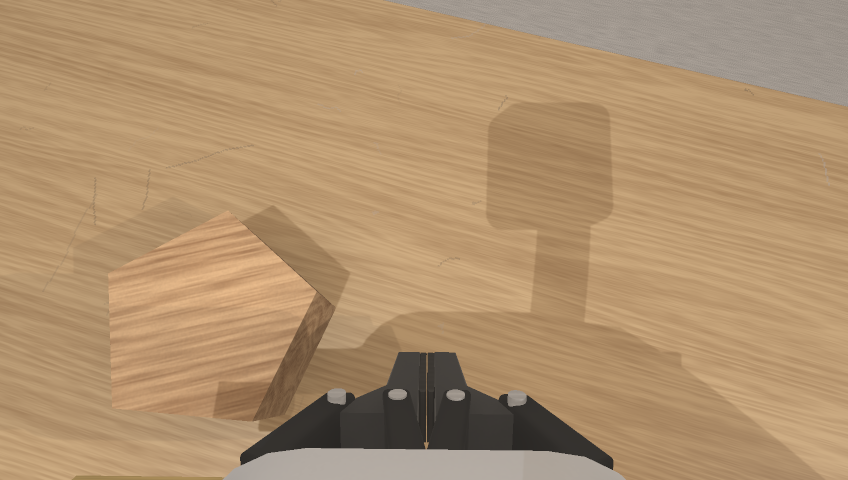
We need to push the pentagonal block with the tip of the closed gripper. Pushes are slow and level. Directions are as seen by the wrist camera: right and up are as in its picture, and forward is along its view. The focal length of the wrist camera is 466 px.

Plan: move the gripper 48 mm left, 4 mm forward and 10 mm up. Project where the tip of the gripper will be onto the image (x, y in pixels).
(278, 340)

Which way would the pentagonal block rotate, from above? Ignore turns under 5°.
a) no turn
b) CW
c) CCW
a
